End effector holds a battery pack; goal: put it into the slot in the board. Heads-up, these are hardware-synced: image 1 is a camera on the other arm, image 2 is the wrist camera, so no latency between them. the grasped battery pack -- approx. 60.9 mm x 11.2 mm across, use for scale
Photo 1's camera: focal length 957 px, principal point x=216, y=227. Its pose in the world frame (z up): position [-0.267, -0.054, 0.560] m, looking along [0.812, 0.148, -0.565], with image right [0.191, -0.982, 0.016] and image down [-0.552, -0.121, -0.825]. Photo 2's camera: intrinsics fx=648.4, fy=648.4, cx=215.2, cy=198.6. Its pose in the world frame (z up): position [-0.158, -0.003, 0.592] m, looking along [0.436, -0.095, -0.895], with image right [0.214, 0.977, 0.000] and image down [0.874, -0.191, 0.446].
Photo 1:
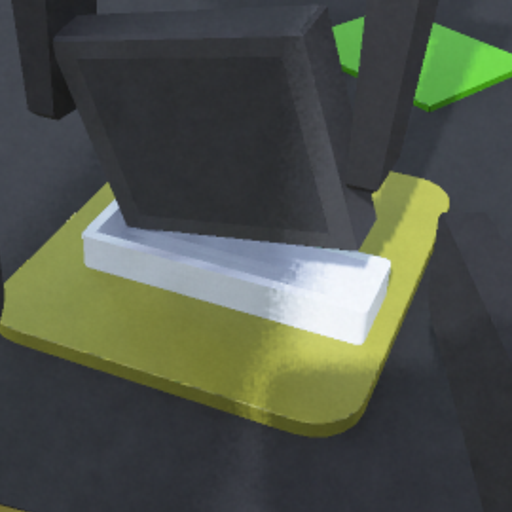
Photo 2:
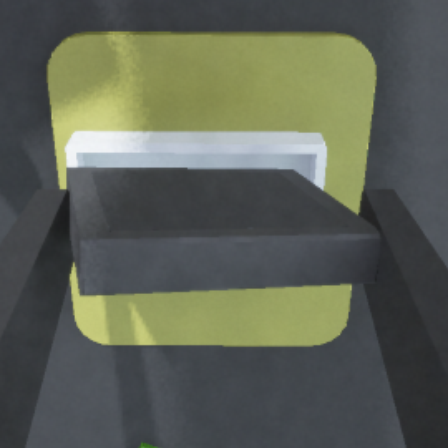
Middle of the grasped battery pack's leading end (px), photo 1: x=245, y=225
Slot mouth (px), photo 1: x=233, y=247
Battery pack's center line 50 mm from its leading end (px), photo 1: x=180, y=31
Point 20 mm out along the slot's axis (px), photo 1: x=236, y=175
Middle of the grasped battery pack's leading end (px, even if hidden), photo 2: x=183, y=187
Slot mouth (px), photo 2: x=196, y=179
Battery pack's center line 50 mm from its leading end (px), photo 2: x=238, y=260
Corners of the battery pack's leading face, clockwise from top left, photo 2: x=69, y=169, x=288, y=171, x=284, y=203, x=69, y=205
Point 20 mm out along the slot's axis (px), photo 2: x=194, y=213
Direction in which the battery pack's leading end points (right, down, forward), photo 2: [-0.26, -0.30, 0.92]
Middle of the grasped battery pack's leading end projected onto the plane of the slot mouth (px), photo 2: x=184, y=174
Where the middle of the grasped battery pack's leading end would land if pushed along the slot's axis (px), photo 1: x=244, y=254
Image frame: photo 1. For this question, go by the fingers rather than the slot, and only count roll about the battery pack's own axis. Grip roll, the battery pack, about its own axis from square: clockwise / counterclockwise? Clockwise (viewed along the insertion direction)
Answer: Clockwise
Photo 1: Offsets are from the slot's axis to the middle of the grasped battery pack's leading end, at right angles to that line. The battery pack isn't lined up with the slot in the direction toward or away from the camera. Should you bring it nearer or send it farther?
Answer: Farther
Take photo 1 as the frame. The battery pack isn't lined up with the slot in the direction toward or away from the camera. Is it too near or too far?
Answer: Too near
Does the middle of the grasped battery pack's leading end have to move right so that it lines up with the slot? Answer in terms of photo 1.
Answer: No
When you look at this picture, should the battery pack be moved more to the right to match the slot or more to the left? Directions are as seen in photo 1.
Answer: left
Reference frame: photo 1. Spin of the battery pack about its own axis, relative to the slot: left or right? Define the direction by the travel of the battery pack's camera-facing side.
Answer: Left
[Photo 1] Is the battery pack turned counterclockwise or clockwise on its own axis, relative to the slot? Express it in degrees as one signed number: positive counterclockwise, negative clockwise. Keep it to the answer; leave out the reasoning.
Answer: -5.5
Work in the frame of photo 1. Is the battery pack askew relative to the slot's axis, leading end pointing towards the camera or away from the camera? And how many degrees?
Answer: Away, 2.1 degrees
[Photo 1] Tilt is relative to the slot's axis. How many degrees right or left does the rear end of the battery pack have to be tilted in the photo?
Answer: 17.0° right.
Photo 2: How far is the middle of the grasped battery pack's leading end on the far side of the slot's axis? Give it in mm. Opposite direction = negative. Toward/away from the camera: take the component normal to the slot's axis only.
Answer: -1
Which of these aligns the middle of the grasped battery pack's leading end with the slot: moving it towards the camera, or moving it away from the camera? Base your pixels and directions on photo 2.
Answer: Away
